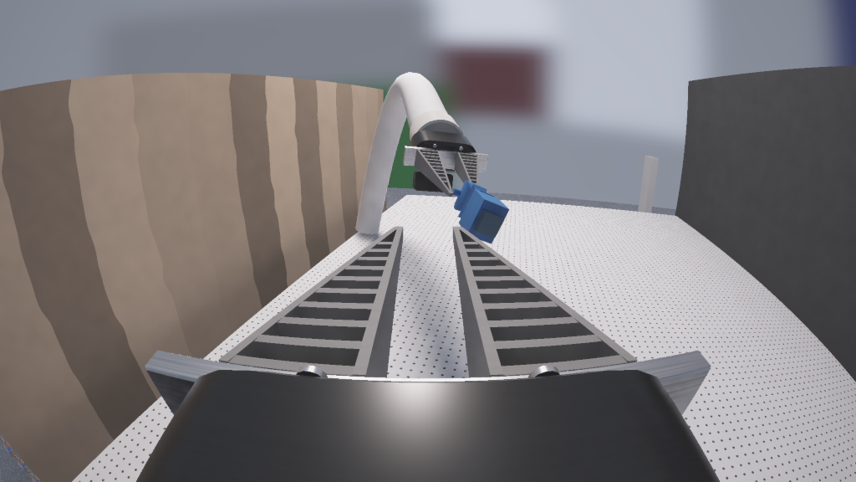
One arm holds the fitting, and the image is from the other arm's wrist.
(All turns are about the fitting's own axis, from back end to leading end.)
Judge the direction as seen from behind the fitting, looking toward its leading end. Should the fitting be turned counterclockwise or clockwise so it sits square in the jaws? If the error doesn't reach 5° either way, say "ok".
clockwise

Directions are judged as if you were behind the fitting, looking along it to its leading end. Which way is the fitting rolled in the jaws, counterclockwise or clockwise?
counterclockwise

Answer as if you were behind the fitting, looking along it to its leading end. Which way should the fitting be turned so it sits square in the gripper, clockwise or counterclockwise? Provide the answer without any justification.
clockwise
